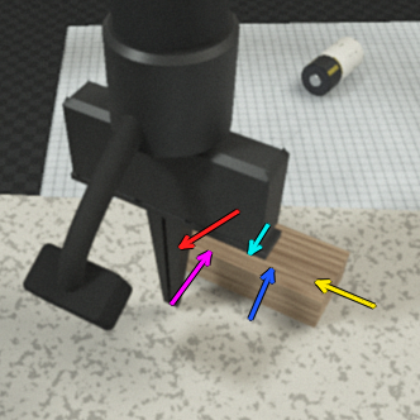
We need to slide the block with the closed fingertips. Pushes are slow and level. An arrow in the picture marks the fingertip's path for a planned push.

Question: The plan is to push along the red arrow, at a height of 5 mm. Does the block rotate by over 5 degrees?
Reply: Yes
